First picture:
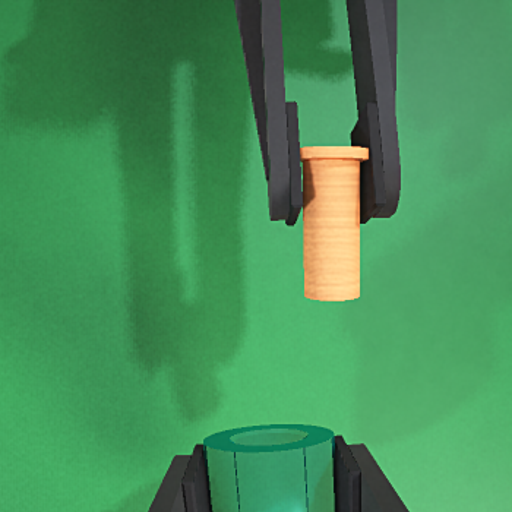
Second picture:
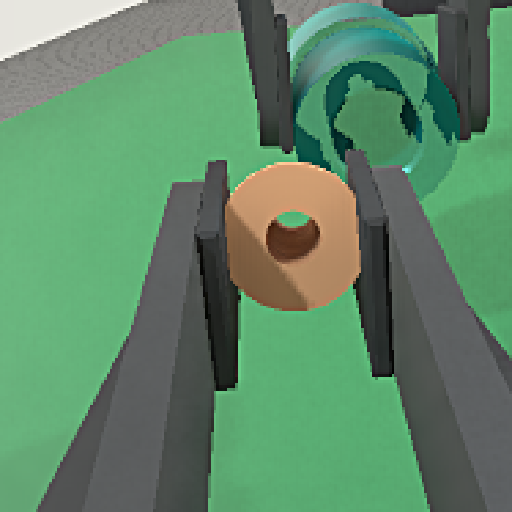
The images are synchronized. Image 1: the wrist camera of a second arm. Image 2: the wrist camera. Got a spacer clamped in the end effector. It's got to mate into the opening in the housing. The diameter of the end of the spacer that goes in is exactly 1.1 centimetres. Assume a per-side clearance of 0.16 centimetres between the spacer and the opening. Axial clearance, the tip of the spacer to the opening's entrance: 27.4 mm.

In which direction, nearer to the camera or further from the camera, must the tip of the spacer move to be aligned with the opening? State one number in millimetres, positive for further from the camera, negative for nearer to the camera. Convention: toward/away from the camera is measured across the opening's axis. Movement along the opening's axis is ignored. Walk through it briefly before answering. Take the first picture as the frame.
The first picture: tip at (332,295), opening at (268,436)
The second picture: tip at (293,205), opening at (378,135)
Let g be the gap along the axis, d the offset away from the first picture's camera, and s the offset to the right in the first picture
s ≈ 14.1 mm
In the first picture it looks 26.8 mm out along the axis: 0.98 g + 0.2 d - 0.01 s = 26.8
In the second picture it looks 4.3 mm out along the axis: 0.32 g + 0.87 d - 0.37 s = 4.3
Solving: g = 27.3 mm, d = 0.9 mm
Answer: -0.9
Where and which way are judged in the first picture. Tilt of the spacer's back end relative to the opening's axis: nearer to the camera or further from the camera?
Nearer
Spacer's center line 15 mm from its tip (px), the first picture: (331,219)
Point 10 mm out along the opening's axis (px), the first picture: (265,386)
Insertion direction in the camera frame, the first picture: [0.05, 1.00, 0.07]
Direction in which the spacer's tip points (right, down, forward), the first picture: [0.02, 0.95, 0.32]
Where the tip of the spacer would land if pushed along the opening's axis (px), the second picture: (287,141)
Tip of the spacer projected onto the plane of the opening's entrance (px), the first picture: (338,431)
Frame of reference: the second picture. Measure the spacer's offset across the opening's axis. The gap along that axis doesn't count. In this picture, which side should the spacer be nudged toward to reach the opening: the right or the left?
It should be nudged toward the right.
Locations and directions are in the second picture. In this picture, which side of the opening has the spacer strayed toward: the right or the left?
It has strayed toward the left.
